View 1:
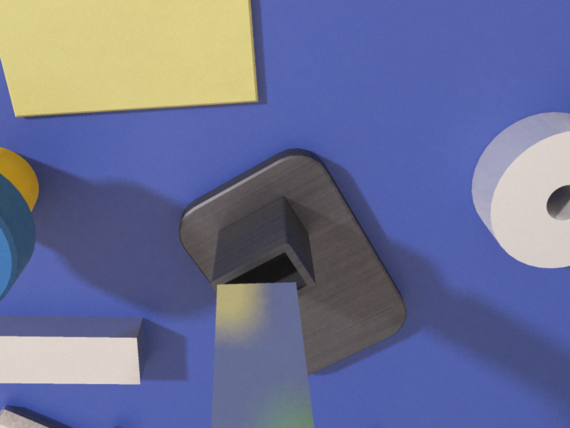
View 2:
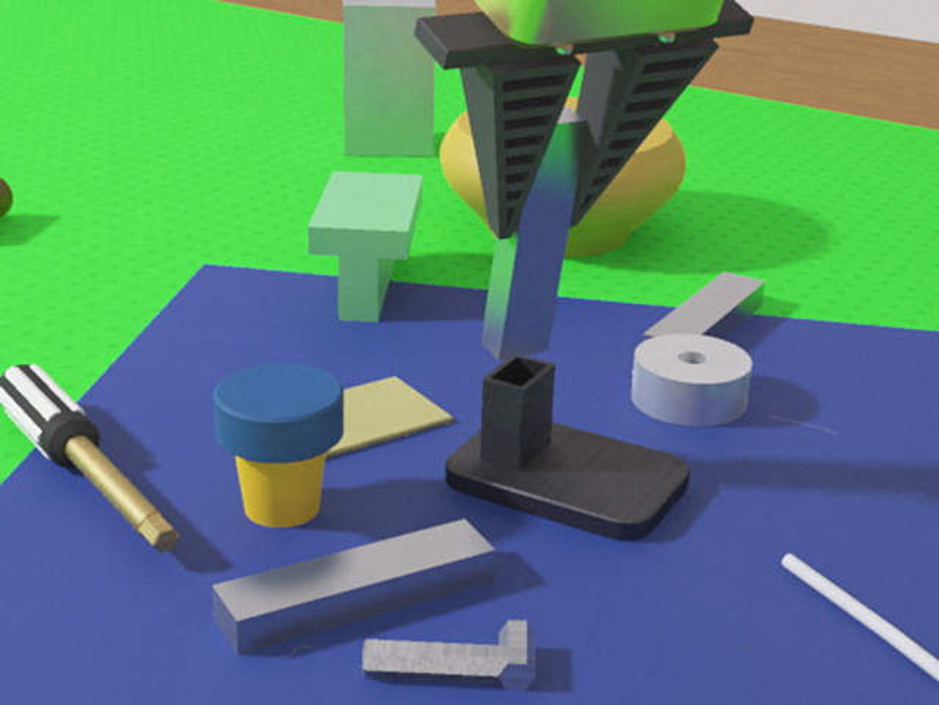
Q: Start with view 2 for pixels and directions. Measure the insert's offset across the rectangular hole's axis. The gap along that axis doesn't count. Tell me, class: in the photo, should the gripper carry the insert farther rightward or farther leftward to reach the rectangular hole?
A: It should carry it farther rightward.
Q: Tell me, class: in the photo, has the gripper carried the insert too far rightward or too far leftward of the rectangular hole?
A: It has carried it too far leftward.
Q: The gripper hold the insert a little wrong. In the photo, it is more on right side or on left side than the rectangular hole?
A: Left side
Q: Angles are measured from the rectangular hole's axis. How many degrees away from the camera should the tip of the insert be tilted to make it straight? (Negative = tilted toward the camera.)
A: -5°
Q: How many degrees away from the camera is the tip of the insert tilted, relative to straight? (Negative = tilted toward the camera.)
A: 5°
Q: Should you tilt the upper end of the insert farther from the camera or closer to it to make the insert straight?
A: farther
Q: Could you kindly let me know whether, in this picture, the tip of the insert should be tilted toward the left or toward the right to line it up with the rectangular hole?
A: The tip should be tilted toward the right.
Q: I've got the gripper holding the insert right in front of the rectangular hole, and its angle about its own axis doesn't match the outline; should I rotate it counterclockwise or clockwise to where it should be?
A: Rotate it 30° counterclockwise.
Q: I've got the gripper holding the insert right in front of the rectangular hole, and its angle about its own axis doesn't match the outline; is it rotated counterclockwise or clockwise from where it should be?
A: It's rotated 30° clockwise from where it should be.
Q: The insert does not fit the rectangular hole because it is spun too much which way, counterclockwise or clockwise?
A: clockwise
